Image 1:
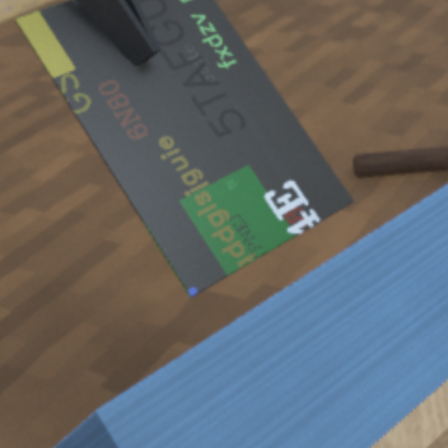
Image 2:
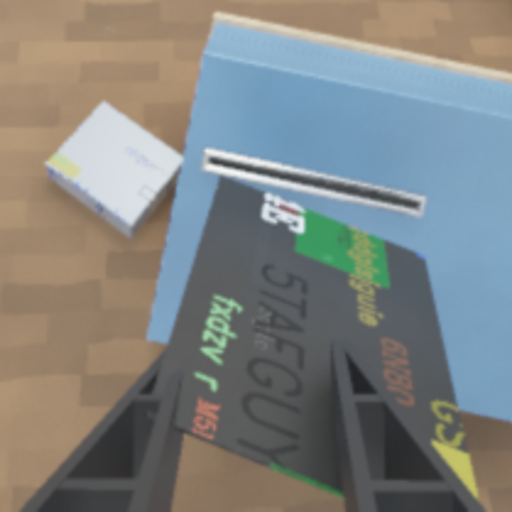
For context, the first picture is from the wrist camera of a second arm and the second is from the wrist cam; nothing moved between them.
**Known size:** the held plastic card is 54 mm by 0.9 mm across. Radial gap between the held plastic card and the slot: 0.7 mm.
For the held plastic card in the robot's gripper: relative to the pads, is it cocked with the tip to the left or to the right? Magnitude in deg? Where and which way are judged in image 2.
4° right

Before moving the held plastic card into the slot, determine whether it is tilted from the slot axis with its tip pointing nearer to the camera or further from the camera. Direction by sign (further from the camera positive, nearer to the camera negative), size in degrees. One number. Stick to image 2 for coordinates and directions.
-1

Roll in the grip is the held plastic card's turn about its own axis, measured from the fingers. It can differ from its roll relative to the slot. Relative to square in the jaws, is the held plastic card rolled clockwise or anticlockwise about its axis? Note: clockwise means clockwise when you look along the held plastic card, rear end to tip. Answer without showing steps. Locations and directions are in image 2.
Clockwise

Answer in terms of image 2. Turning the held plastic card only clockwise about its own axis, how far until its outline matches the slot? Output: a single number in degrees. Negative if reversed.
-9

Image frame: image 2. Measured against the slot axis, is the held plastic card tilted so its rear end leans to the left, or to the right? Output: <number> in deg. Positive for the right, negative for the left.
-2

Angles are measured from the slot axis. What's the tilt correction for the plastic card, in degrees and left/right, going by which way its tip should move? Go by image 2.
2° left

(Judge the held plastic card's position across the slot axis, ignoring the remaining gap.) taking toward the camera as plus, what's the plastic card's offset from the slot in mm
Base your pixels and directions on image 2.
-3.9 mm

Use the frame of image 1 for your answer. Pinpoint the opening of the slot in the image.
[313, 270]

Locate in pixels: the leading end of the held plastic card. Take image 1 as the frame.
[277, 246]

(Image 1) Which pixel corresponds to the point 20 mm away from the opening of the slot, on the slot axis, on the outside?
[269, 205]

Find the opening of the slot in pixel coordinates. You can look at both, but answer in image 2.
[313, 184]

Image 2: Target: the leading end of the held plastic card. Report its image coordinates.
[321, 215]

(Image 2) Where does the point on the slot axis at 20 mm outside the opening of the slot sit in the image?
[314, 218]

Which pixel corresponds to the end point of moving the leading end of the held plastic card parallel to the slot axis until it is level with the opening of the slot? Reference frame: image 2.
[320, 198]

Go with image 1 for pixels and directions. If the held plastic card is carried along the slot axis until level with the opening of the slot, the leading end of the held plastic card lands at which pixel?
[299, 280]

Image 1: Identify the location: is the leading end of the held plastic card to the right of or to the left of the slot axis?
Left

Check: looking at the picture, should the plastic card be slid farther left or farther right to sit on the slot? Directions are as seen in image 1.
Farther right
